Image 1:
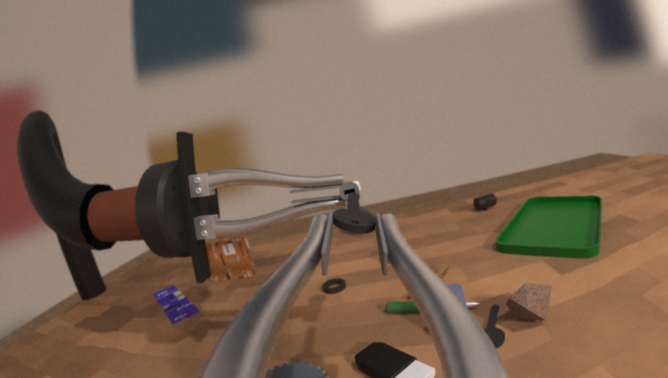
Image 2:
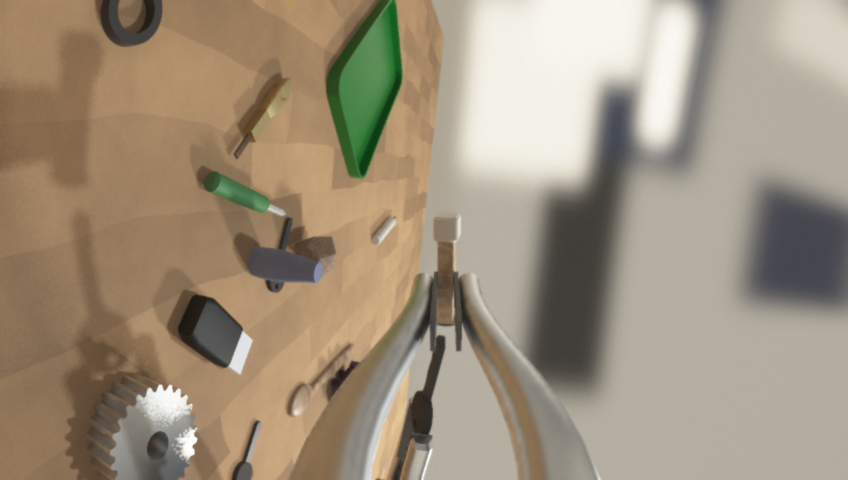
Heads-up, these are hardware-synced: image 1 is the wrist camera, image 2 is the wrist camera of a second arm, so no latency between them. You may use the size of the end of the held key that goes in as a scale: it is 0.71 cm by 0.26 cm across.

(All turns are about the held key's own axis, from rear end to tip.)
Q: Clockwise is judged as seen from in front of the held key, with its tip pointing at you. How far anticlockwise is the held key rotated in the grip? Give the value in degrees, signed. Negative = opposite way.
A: 11
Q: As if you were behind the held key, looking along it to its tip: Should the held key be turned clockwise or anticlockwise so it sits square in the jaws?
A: Anticlockwise
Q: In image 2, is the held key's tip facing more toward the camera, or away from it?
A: Toward
